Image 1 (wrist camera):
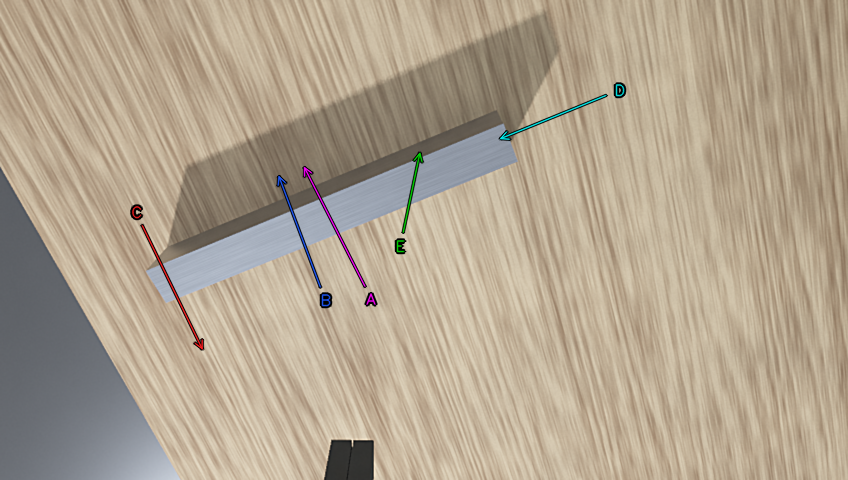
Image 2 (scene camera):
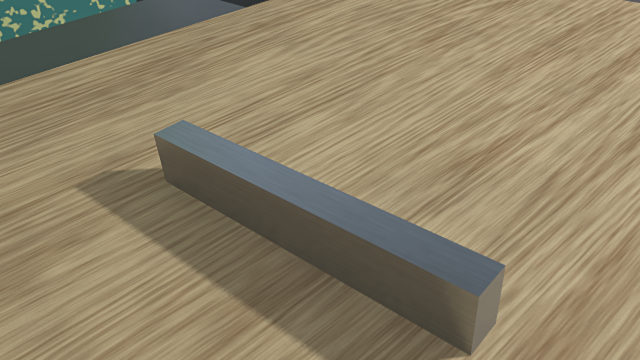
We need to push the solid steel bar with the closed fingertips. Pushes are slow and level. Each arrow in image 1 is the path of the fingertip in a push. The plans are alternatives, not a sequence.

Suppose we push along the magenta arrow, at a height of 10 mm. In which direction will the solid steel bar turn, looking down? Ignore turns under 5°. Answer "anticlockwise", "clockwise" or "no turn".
clockwise

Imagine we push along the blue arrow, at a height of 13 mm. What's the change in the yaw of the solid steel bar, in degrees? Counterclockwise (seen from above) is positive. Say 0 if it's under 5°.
-25
